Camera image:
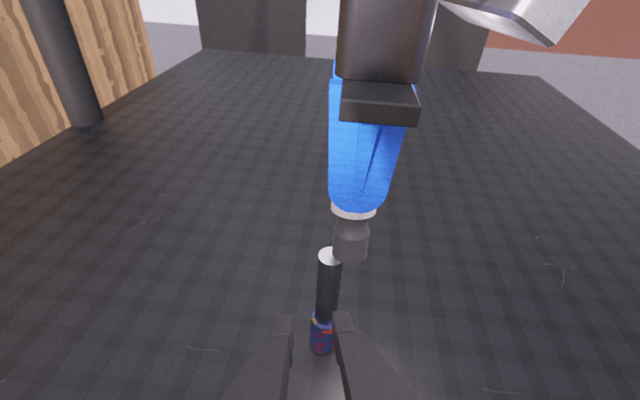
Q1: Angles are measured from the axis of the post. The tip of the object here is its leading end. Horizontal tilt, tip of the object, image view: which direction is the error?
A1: Right
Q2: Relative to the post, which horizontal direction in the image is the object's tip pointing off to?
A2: Right
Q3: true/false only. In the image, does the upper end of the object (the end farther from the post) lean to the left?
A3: true
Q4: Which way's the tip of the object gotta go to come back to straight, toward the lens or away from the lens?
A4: Away
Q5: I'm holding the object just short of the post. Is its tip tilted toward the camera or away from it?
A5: Toward the camera.
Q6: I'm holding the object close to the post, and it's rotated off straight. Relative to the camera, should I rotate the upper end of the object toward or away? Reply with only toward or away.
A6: toward
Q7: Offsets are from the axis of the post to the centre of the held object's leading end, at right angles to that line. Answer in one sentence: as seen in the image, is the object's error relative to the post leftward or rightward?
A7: Its error is rightward.
